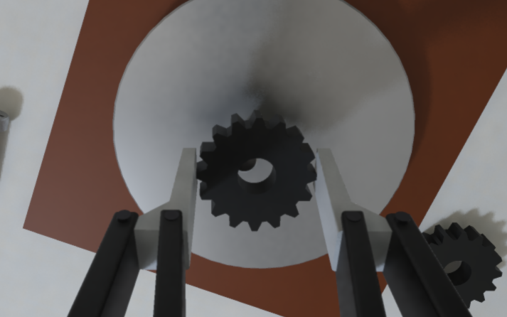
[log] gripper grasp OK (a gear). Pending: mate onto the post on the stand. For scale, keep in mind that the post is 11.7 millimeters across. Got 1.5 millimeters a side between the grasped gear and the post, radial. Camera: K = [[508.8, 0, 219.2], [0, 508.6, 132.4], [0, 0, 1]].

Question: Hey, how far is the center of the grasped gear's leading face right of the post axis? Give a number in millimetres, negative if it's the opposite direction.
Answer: 4
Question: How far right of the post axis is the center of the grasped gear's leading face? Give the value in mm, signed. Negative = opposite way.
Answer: 4
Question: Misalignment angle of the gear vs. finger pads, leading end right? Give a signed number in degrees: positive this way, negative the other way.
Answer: -2
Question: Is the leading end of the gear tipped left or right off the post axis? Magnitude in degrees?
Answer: 2° left
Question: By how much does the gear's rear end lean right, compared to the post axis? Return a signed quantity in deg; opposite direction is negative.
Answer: 2
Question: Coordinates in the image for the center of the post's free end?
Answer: (244, 160)
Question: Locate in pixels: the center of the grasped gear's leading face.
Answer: (254, 165)
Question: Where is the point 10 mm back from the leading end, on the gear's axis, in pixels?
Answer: (256, 175)
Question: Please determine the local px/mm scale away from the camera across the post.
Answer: 2.3
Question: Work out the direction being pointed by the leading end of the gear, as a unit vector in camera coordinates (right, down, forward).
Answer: [-0.01, -0.29, 0.96]
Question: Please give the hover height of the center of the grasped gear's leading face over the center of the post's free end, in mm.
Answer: 8
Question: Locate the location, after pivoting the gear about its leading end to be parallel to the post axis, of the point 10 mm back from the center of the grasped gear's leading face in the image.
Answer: (255, 175)
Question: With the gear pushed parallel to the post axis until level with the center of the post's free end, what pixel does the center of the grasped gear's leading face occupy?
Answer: (253, 159)
